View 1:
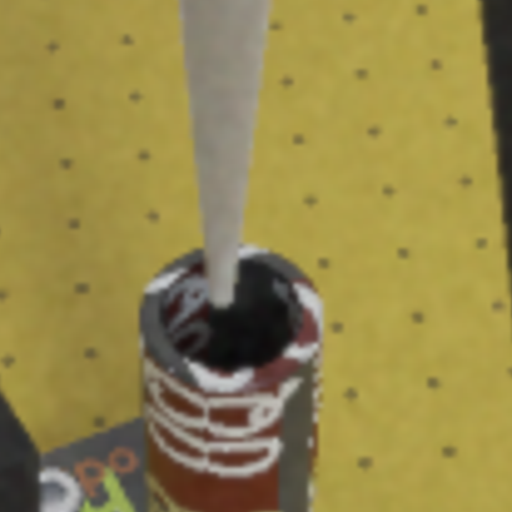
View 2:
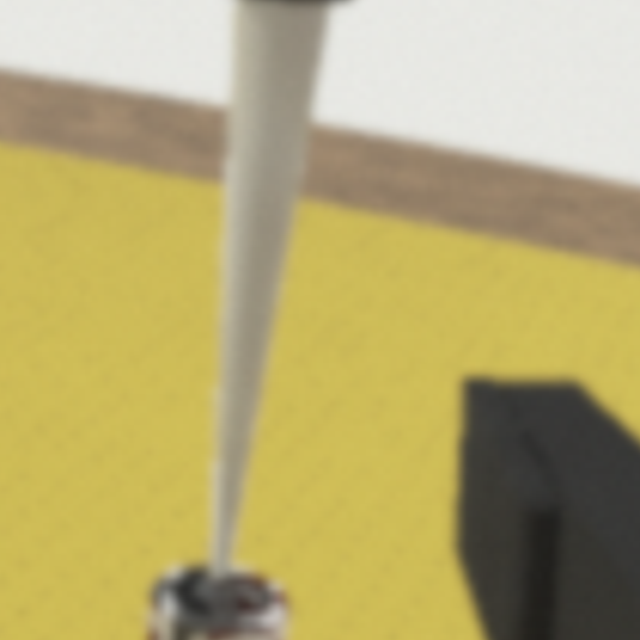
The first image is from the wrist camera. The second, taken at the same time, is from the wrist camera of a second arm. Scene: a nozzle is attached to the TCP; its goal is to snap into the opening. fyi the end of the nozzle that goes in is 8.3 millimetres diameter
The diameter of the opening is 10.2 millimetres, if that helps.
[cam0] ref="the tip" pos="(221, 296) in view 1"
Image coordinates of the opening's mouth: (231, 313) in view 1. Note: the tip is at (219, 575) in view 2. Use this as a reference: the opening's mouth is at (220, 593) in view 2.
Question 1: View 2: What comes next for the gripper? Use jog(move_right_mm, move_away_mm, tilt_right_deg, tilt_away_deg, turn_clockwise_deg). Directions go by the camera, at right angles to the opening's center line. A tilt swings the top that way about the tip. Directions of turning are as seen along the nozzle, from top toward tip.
jog(0.3, 0.7, 0, 0, 0)
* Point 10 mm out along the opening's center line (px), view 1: (231, 231)
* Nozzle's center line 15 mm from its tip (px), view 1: (222, 168)
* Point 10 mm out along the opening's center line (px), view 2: (231, 494)
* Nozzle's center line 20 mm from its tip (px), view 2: (242, 368)
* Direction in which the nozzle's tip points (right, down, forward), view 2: [-0.10, 0.93, 0.36]
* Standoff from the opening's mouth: 2.1 mm
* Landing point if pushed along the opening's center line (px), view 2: (217, 596)
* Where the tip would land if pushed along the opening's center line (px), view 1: (221, 313)
